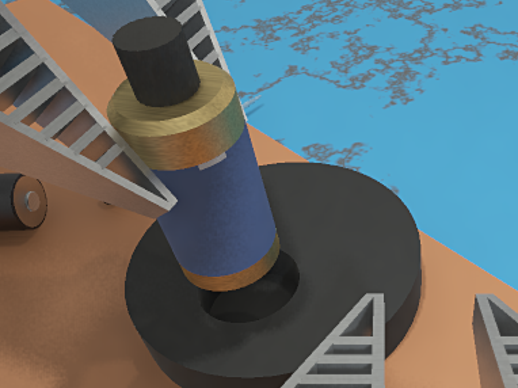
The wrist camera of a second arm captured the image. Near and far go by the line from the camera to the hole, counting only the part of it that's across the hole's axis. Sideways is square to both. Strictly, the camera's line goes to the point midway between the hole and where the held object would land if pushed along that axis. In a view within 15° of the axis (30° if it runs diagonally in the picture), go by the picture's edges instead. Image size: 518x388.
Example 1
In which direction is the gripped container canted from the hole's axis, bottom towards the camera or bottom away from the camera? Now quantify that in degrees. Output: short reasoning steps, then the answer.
If it were straight, the gripped container would be seen about 47° from end-on
It's seen about 44° from end-on
Its rear end leans 47 - 44 = 3° towards the camera, so its bottom points away from the camera
So: 3 degrees away
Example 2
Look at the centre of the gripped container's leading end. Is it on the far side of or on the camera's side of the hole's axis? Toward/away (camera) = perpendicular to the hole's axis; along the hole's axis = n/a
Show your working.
Bottom at (232, 257), hole at (248, 282)
Gap along the axis ≈ 17.5 mm
Pushed straight in, it lands at (247, 299)
Its miss has a component of 15.7 px towards the camera
Scale that way ≈ 2.49 px/mm
Offset = 15.7 / 2.49 = 6.3 mm
So: camera's side
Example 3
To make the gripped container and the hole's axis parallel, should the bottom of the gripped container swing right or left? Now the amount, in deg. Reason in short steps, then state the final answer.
Bottom at (232, 257)
50 mm back along its center line: (171, 96)
If it were straight, that would be at (175, 90)
The difference has a component of 5.7 px left
At about 5.02 px/mm, that's 5.7 / 5.02 = 1.1 mm
Its rear end leans asin(1.1 / 50) = 1° that way, so its bottom points right
So: 1 degree left
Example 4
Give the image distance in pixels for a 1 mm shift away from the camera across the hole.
2.4
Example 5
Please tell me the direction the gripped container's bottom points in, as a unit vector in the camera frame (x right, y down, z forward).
[0.06, 0.66, 0.75]
